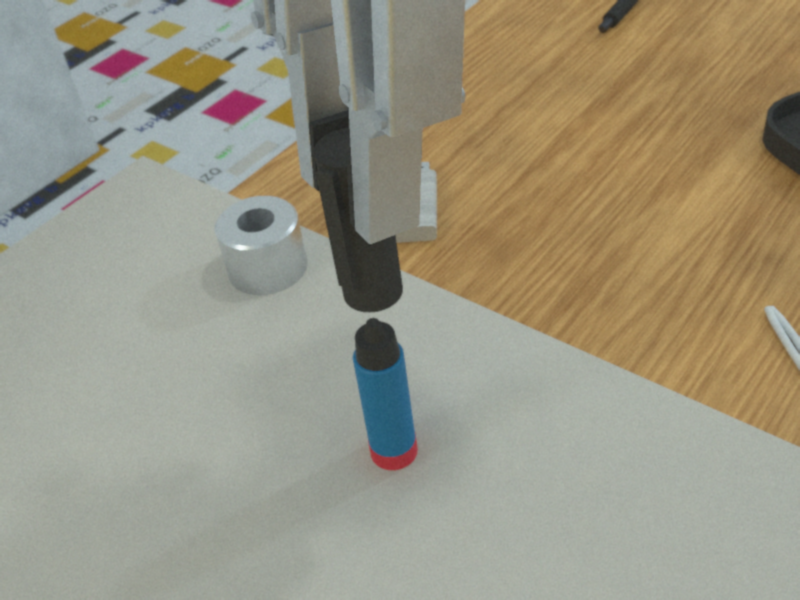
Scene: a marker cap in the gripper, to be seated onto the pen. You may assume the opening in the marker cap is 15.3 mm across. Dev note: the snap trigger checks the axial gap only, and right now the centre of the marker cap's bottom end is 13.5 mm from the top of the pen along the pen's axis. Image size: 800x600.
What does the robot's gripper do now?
Move the marker cap 1.7 mm to the left and 0.7 mm further from the camera. Then slide it straight on.
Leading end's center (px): (373, 292)
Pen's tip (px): (372, 322)
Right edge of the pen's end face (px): (379, 321)
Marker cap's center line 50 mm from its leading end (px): (349, 157)
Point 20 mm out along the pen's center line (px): (364, 275)
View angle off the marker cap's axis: 47°
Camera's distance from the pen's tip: 30.7 cm
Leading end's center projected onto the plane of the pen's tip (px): (378, 323)
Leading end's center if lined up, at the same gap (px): (367, 291)
